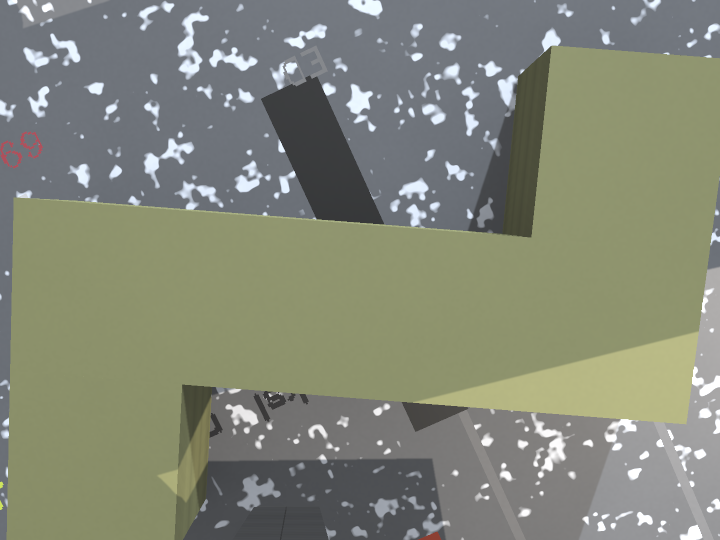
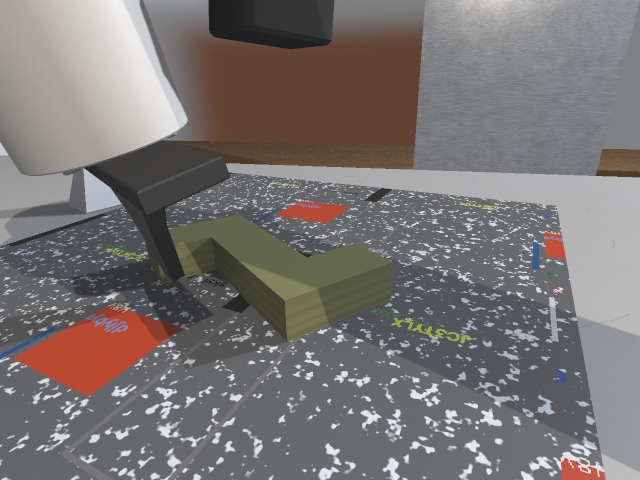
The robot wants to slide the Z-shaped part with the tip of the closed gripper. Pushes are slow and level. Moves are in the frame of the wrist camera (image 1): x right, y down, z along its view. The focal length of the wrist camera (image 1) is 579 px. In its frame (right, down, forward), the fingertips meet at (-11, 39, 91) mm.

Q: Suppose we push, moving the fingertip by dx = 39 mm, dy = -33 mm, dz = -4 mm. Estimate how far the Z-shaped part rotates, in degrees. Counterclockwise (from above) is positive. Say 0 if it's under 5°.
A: 14

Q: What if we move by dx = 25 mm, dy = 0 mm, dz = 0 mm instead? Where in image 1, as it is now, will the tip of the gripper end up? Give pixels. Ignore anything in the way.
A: (447, 517)
